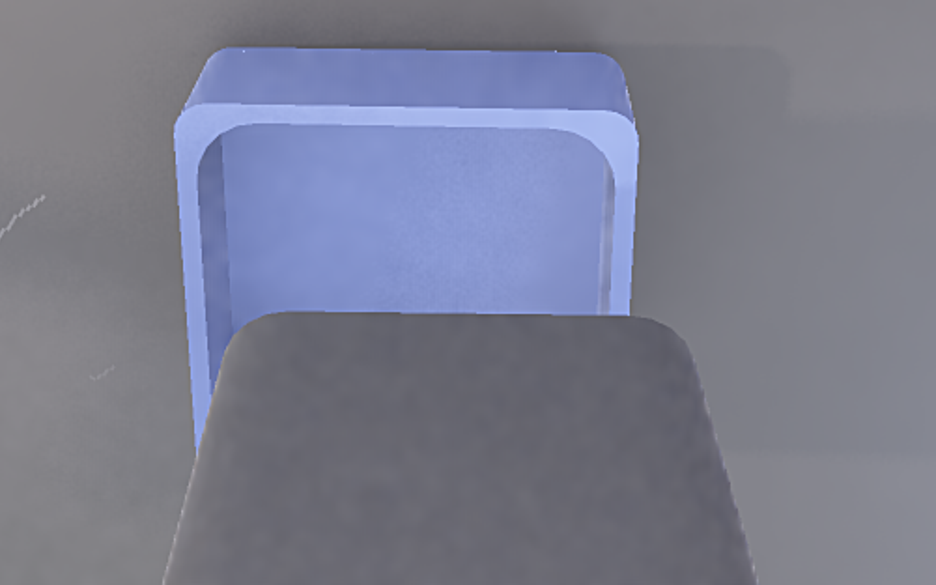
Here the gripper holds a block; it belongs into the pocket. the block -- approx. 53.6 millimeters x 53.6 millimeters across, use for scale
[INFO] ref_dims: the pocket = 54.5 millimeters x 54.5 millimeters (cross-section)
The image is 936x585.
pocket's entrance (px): [405, 310]
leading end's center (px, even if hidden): [456, 505]
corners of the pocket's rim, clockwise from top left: [193, 122], [618, 129], [600, 485], [215, 471]
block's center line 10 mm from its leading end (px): [456, 565]
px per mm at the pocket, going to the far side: 6.4
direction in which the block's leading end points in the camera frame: [0.04, -0.34, 0.94]
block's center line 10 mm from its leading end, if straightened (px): [454, 565]
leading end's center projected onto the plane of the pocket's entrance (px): [461, 371]
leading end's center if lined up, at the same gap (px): [391, 437]
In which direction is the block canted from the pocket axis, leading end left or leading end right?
left
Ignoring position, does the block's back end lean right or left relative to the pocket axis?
right
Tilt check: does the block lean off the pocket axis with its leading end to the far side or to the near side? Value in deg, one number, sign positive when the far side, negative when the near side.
0
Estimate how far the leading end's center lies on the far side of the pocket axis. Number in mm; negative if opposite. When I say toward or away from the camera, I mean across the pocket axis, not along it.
8.8
